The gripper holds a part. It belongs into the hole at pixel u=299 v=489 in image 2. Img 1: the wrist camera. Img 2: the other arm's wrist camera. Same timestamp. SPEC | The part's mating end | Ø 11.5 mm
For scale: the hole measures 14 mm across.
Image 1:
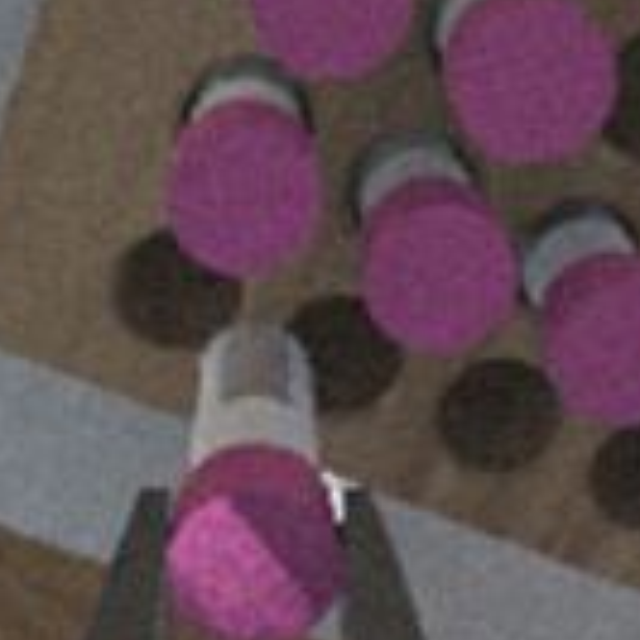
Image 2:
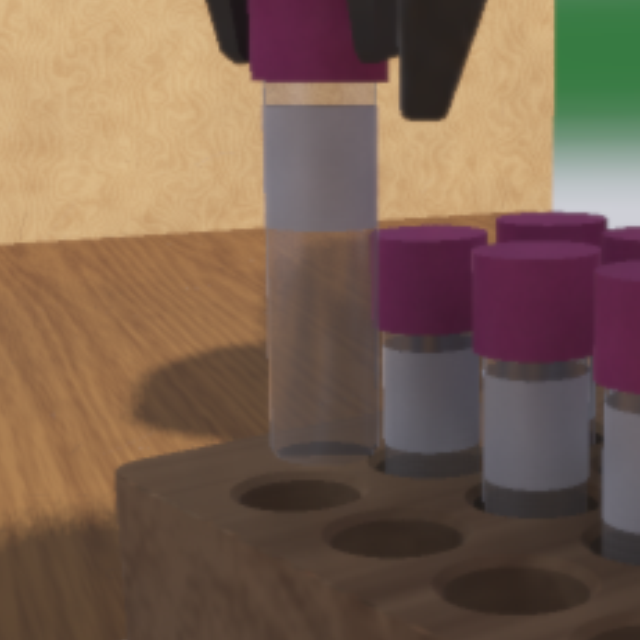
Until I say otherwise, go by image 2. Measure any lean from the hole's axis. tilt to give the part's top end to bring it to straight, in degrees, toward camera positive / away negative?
+2°
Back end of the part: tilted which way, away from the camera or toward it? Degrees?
Away from the camera, 2°
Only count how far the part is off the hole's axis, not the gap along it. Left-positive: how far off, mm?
-2.9 mm
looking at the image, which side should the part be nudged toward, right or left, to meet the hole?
left
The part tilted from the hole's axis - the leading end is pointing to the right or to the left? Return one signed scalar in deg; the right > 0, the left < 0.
-1
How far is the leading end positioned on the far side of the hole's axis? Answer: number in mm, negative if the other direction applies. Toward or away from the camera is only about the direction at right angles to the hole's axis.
-9.9
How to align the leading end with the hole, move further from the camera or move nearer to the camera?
Further
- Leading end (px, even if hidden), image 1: [255, 372]
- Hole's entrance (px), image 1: [179, 293]
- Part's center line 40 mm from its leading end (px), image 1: [255, 524]
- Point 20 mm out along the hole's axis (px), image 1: [170, 357]
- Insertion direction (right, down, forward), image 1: [0.00, -0.43, 0.90]
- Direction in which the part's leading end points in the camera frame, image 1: [0.00, -0.39, 0.92]
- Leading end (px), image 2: [324, 453]
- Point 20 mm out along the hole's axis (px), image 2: [292, 317]
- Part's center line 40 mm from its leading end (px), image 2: [319, 66]
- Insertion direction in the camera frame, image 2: [0.02, 0.96, 0.28]
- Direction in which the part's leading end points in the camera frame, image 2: [0.00, 0.97, 0.25]
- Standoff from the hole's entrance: 7.1 mm
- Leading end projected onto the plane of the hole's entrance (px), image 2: [326, 516]
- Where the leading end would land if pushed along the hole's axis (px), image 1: [255, 349]
